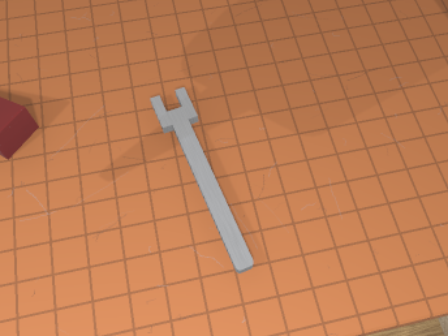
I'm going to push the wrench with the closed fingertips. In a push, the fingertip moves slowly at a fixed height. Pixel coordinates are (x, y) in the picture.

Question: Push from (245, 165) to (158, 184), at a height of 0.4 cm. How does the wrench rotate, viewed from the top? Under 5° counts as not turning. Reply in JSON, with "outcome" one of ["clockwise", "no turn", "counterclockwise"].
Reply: {"outcome": "clockwise"}
